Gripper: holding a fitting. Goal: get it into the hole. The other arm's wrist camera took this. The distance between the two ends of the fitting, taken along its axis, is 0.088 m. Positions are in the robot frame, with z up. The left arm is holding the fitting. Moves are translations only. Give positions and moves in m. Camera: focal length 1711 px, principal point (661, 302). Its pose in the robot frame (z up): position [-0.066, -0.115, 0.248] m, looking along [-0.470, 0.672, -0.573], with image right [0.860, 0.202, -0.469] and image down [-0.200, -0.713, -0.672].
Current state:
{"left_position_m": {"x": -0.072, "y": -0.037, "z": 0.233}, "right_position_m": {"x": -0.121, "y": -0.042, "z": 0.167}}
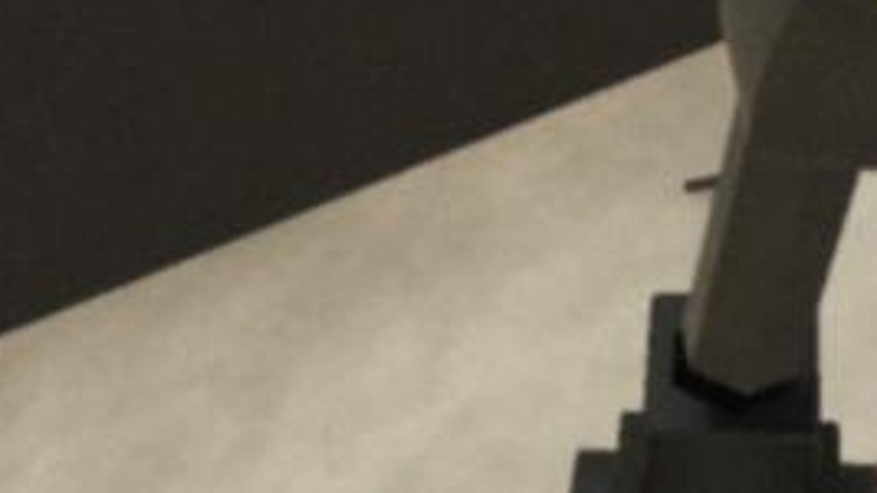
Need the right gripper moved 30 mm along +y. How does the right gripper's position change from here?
{"x": 0.000, "y": 0.030, "z": 0.000}
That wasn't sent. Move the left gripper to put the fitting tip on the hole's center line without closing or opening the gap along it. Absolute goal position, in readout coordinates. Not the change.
{"x": -0.072, "y": -0.036, "z": 0.233}
